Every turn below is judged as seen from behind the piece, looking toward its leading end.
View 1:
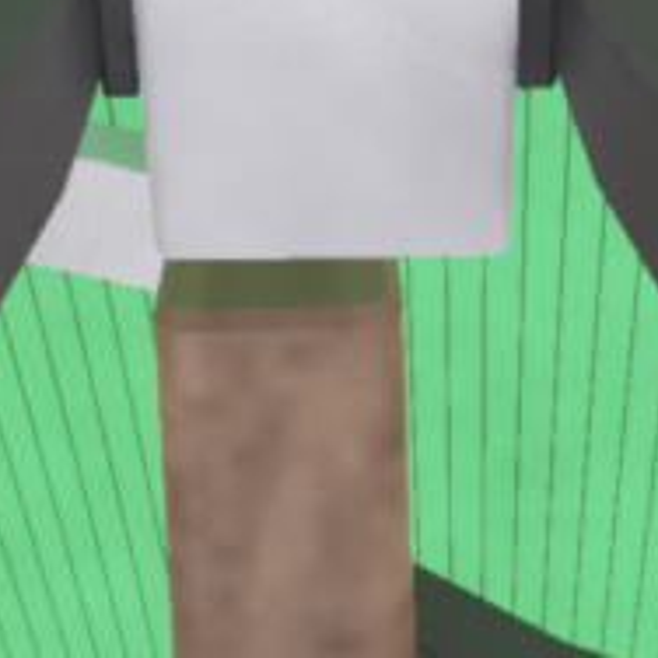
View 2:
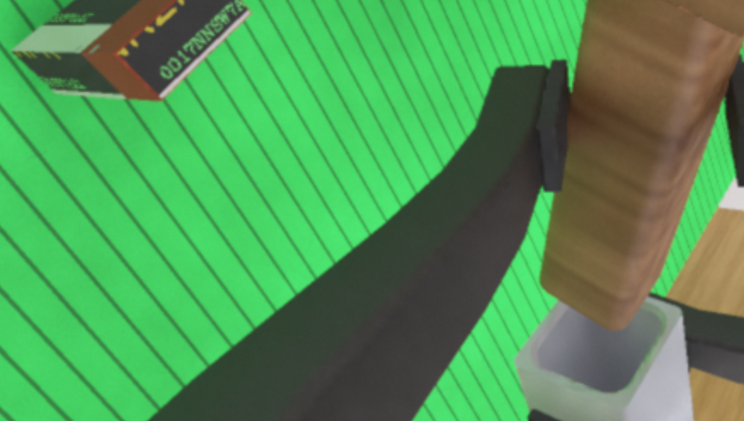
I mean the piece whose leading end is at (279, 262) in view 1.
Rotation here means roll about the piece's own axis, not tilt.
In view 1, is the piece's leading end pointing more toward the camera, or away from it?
Toward
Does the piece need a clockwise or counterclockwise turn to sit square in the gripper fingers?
Counterclockwise
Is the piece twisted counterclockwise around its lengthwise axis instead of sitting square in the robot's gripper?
No
